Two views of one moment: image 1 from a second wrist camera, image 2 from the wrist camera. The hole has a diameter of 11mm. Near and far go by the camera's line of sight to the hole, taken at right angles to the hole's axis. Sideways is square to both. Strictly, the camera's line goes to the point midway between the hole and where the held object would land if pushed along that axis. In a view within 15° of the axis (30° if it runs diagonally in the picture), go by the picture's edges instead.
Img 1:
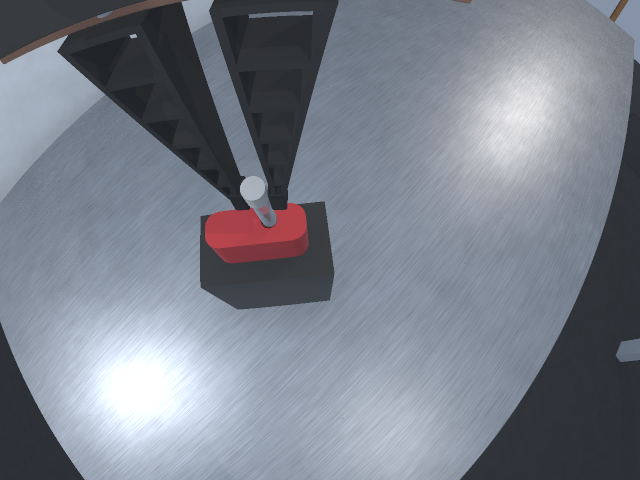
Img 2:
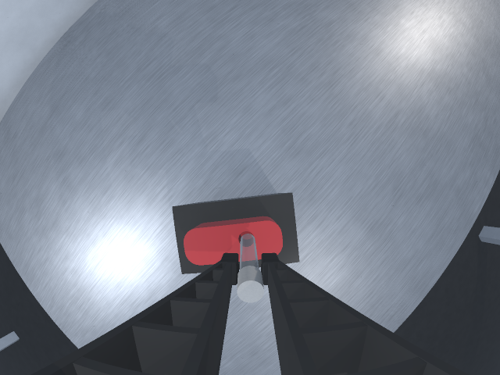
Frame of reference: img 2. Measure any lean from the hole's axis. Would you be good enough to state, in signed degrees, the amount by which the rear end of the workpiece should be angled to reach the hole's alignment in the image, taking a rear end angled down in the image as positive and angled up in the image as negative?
-11°
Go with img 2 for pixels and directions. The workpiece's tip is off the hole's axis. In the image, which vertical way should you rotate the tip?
Down
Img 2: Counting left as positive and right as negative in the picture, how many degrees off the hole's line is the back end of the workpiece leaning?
-2°
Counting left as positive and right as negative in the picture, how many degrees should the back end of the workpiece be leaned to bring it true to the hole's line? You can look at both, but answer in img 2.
2°
